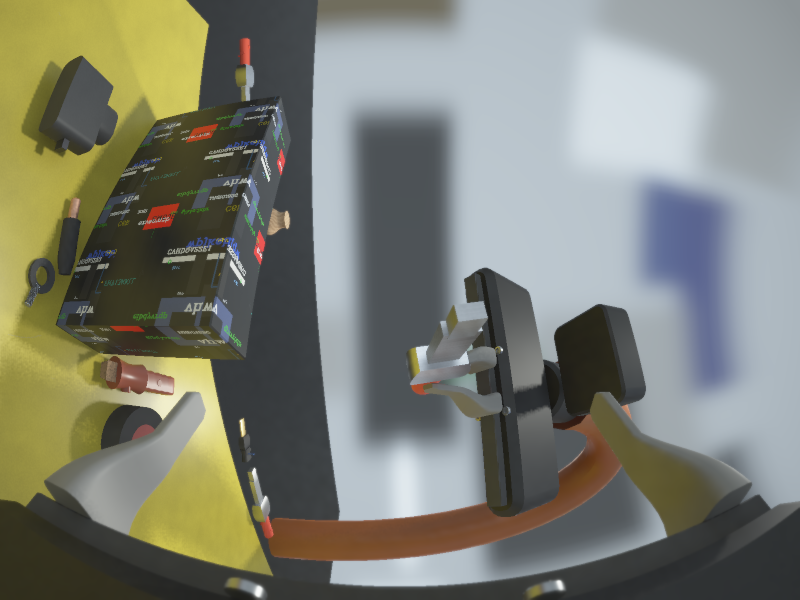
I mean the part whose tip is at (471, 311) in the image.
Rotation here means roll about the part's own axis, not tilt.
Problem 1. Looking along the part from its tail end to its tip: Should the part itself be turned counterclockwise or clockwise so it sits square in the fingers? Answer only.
Counterclockwise

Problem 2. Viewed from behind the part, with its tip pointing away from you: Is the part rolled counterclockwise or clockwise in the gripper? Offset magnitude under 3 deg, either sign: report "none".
Clockwise

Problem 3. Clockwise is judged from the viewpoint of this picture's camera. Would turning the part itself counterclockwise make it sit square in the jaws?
No

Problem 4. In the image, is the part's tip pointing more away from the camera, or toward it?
Toward
